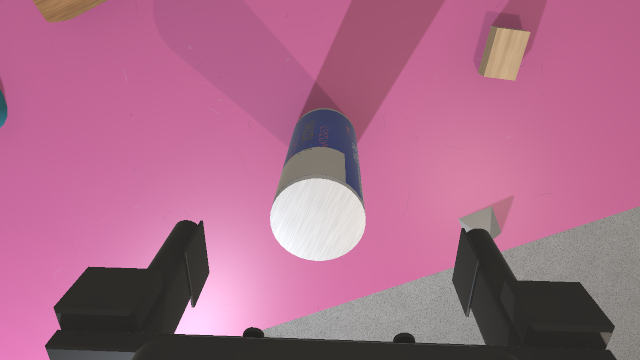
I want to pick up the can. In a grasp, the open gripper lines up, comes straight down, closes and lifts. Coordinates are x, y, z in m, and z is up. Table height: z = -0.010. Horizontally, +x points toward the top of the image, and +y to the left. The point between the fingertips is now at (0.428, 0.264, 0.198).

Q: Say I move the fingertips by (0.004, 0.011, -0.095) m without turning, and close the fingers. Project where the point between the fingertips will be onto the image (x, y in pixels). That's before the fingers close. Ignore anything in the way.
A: (312, 146)

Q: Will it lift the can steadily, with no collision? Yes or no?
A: No
